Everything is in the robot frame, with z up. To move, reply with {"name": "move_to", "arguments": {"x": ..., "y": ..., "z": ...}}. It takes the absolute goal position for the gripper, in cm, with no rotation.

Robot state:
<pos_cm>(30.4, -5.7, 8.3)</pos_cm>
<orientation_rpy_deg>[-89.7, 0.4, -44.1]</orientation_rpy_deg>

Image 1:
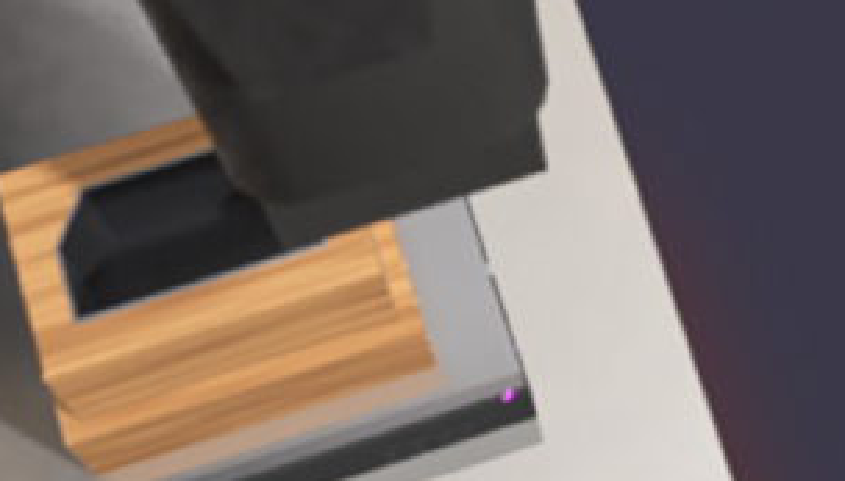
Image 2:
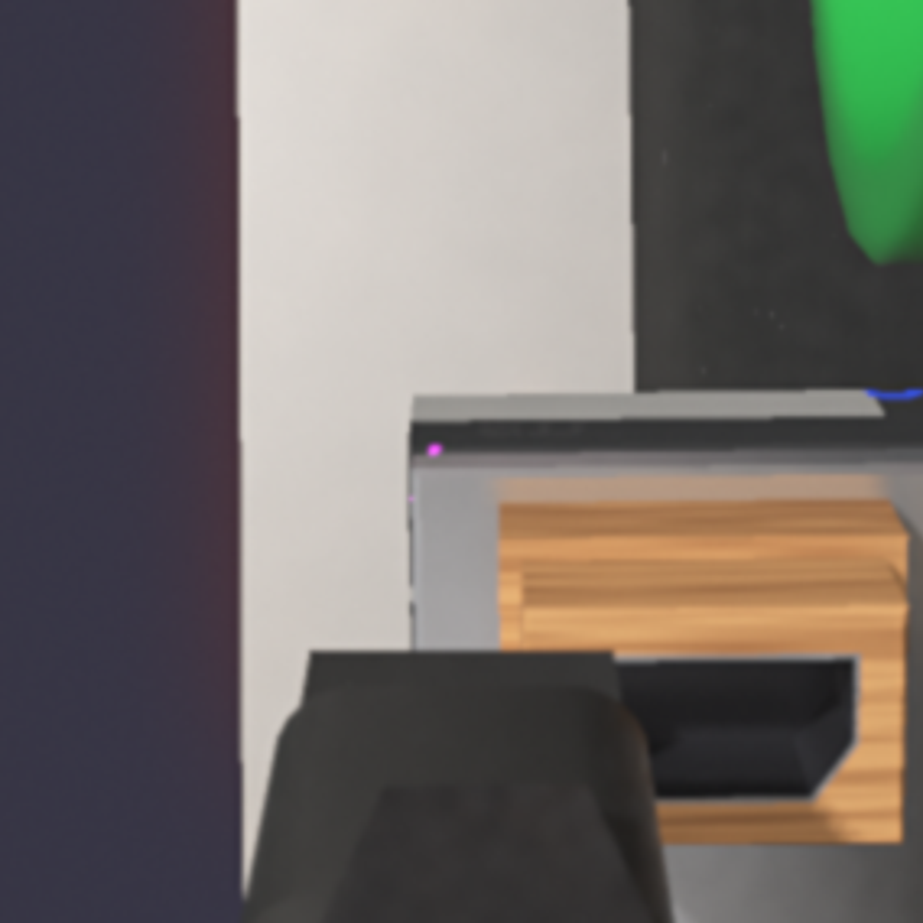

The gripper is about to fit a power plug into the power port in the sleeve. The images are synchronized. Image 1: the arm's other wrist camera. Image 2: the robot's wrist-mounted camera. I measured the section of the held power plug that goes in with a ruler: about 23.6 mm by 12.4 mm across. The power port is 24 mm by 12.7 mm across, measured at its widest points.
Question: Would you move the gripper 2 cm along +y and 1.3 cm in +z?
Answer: {"name": "move_to", "arguments": {"x": 30.4, "y": -3.7, "z": 9.6}}
